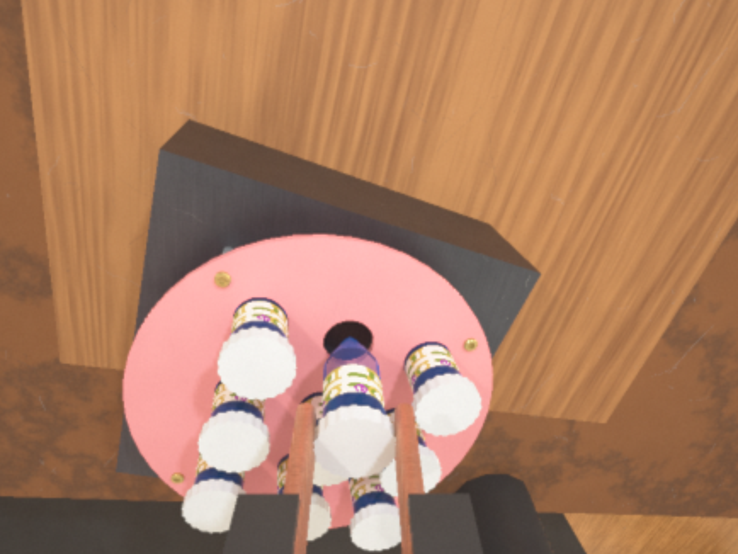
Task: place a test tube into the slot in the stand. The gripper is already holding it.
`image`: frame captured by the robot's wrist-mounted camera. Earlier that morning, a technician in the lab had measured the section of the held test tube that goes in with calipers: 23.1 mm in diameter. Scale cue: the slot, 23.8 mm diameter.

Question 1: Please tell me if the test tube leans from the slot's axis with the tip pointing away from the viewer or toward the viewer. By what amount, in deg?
1.0° toward
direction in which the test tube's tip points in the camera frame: [-0.04, -0.60, 0.80]
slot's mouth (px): (348, 343)
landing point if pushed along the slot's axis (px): (348, 337)
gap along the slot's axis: 5.1 mm
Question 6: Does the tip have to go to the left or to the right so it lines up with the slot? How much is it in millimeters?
0.7 mm left
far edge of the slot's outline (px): (353, 364)
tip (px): (350, 343)
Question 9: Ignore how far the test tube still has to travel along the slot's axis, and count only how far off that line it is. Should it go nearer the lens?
No
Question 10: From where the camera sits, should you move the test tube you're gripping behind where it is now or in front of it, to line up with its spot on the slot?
Behind
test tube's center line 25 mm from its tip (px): (351, 376)
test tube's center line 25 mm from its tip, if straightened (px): (356, 375)
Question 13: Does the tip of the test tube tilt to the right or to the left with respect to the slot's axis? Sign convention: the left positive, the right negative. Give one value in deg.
-5.1
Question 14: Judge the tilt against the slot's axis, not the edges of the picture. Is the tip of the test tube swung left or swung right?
It's swung right.
